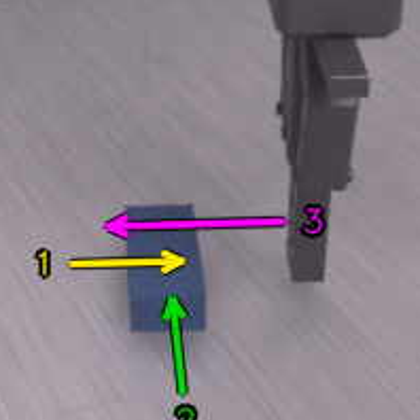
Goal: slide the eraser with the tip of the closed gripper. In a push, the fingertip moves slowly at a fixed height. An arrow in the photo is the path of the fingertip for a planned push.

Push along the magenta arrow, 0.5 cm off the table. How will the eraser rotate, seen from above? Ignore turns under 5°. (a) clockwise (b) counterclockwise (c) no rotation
b
